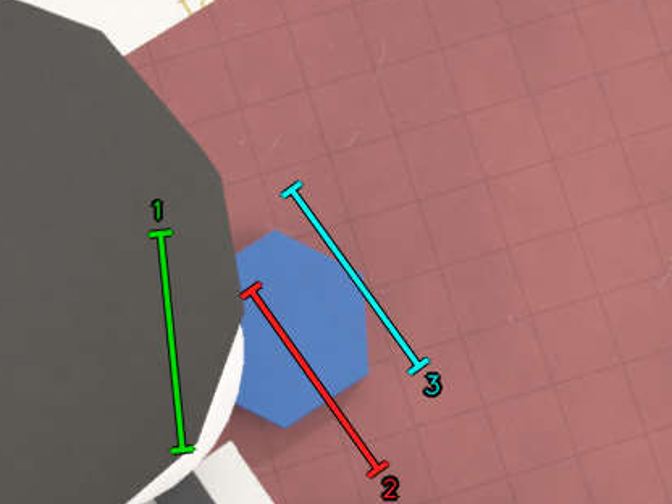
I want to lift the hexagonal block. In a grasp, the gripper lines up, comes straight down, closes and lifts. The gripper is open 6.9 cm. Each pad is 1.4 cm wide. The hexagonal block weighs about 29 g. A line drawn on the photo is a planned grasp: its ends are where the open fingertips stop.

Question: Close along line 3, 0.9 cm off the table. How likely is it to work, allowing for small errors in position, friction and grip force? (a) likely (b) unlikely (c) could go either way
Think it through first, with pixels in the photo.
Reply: Open fingertips: (291, 189) and (418, 366)
Way in: clear.
The fingers overlap it by 0.4 cm from their tips.
They only catch its edge, so the first finger pushes it aside.
Answer: b
